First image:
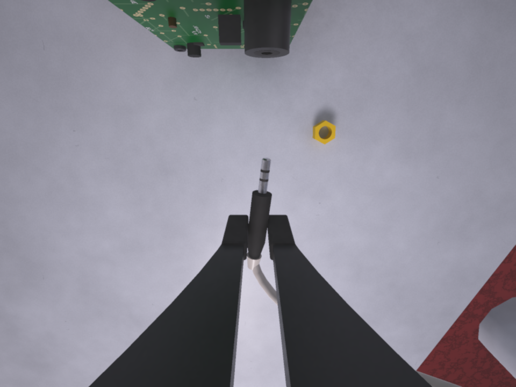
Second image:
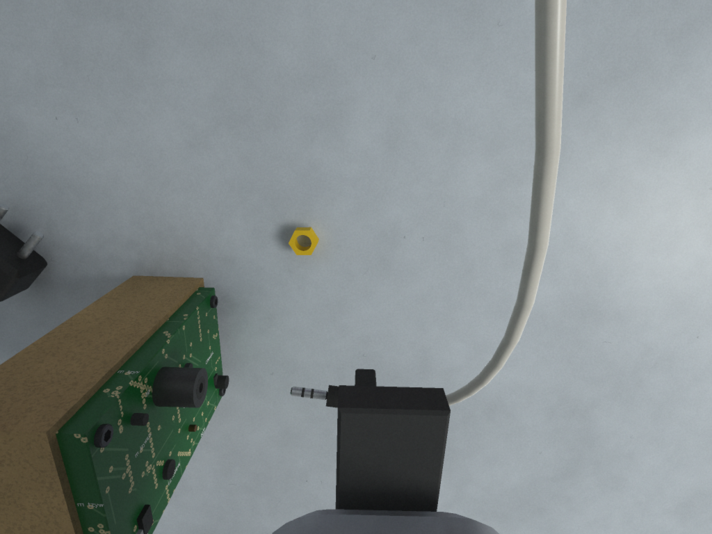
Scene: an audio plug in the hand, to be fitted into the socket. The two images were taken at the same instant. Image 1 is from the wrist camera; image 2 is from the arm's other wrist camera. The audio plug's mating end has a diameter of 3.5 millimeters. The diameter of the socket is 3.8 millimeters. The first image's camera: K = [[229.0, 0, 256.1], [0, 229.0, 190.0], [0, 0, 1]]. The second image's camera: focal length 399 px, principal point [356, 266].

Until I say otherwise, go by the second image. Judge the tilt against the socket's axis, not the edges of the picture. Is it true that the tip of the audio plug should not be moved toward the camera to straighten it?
Yes

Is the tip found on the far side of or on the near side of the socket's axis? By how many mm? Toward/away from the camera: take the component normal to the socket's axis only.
Near side, 1 mm

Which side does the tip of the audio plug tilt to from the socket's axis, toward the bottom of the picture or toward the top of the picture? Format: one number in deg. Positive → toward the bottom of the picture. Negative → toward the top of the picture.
-5

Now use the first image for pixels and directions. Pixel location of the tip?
[266, 158]

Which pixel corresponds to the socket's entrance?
[266, 53]

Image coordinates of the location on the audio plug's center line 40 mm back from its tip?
[254, 249]

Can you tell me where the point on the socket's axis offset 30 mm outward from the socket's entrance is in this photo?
[265, 145]

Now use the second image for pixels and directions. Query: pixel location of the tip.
[290, 390]

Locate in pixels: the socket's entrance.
[200, 387]

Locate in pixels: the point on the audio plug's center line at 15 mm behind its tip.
[329, 395]

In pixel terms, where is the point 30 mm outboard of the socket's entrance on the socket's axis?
[279, 390]

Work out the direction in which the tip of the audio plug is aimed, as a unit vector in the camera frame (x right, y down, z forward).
[-0.99, -0.14, -0.03]

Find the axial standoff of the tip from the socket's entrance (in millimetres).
35 mm

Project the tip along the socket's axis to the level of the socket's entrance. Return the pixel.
[200, 387]

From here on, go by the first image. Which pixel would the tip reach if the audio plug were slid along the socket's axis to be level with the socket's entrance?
[268, 52]
